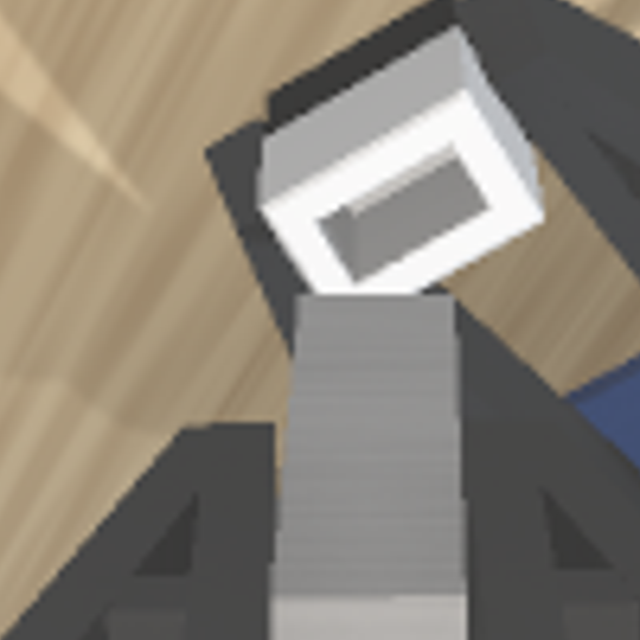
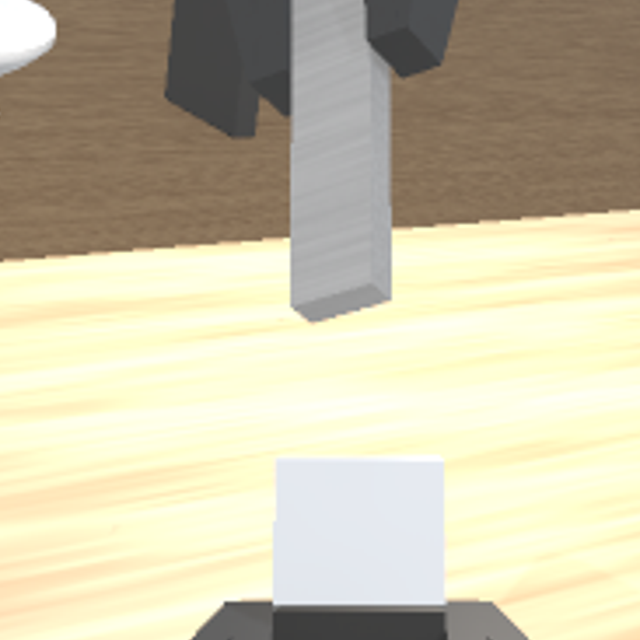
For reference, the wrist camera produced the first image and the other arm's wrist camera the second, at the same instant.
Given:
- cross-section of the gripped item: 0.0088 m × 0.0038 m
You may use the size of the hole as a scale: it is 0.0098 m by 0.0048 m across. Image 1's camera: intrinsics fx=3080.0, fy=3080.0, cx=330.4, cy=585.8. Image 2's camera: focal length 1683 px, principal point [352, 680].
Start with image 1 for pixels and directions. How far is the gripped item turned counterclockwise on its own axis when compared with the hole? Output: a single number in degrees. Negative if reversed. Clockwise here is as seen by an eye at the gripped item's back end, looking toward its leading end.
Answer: -30.2
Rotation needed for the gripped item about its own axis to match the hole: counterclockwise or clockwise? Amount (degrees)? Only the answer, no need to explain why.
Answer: 30.2° counterclockwise
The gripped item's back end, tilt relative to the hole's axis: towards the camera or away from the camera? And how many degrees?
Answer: 1.7° towards
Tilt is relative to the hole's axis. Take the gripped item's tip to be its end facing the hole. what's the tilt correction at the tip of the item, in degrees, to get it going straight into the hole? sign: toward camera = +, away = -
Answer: +1.7°
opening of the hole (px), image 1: [402, 216]
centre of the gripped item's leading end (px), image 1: [377, 325]
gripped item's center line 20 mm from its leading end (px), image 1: [373, 460]
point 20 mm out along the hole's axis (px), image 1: [409, 337]
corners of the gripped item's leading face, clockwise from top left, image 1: [299, 294], [454, 292], [454, 356], [300, 357]
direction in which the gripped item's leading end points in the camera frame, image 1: [0.02, -0.42, 0.91]
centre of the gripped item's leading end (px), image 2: [340, 304]
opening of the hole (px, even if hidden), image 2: [358, 475]
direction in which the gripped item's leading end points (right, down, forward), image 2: [0.00, 0.96, -0.28]
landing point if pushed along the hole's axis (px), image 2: [340, 477]
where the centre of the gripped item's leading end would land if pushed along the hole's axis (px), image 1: [373, 221]
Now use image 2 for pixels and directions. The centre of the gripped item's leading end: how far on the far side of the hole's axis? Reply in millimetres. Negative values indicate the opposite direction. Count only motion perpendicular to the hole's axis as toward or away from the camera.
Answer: 1
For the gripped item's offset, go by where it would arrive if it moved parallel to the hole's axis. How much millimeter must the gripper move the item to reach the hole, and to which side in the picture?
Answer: 2 mm to the right
